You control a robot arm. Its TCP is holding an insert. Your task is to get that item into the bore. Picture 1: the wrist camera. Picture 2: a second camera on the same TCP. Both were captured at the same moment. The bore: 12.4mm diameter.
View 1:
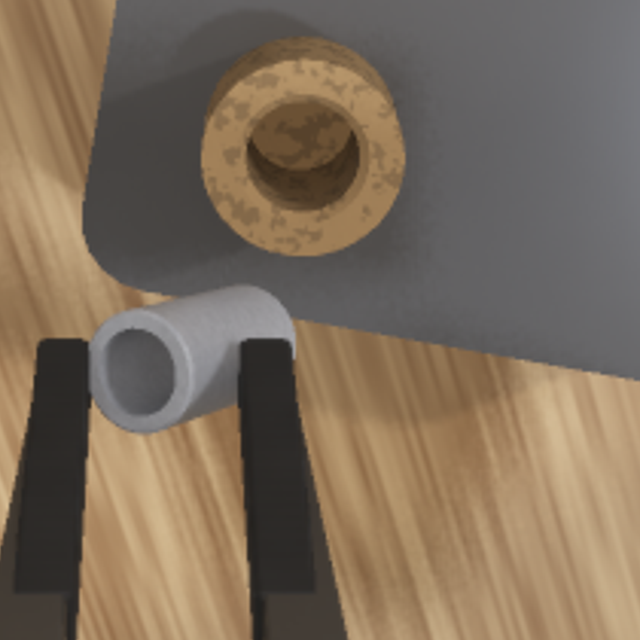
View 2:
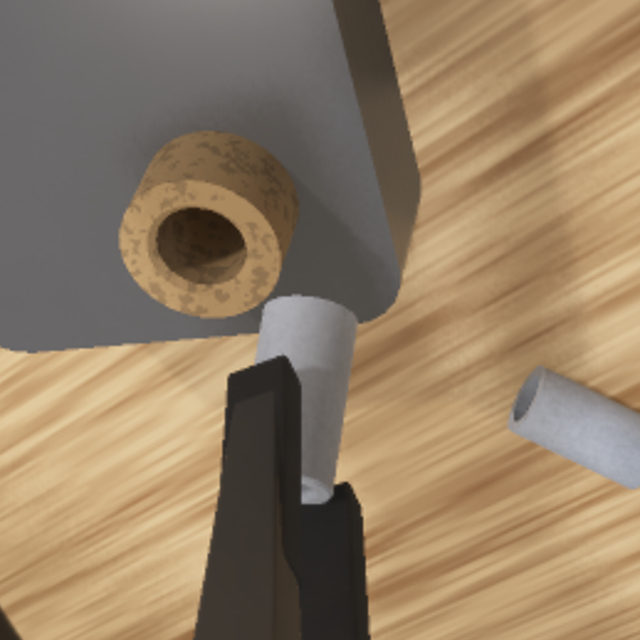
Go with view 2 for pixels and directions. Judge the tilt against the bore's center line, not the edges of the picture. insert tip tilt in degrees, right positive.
-9
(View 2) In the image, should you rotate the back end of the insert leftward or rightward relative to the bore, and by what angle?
Leftward, 9°
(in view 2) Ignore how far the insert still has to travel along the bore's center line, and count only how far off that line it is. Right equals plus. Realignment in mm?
-16.1 mm
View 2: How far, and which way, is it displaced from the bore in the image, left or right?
16.1 mm right
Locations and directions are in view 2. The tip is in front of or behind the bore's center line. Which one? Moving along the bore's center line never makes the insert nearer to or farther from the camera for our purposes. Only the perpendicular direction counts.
In front
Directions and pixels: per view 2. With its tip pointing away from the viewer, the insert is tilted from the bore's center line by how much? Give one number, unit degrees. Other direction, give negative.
-27
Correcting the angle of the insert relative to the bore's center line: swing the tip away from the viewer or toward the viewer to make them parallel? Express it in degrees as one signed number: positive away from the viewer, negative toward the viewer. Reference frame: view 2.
27
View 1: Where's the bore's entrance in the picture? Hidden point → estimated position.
(302, 159)
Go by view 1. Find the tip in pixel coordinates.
(244, 341)
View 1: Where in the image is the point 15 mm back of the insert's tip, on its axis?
(175, 361)
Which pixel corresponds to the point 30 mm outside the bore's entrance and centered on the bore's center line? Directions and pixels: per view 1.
(308, 242)
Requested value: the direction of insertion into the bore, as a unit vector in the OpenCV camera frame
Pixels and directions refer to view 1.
[0.05, -0.27, 0.96]
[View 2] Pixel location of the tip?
(310, 316)
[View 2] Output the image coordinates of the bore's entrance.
(199, 251)
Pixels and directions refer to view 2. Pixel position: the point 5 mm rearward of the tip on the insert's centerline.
(304, 353)
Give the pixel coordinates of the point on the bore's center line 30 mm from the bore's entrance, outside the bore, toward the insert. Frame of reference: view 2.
(138, 396)
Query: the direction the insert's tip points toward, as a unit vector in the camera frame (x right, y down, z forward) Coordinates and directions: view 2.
[0.15, -0.90, 0.42]
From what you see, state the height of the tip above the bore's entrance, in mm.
12.7
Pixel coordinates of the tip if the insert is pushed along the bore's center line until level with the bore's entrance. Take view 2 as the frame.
(328, 258)
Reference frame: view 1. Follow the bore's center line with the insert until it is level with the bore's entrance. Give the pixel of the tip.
(246, 300)
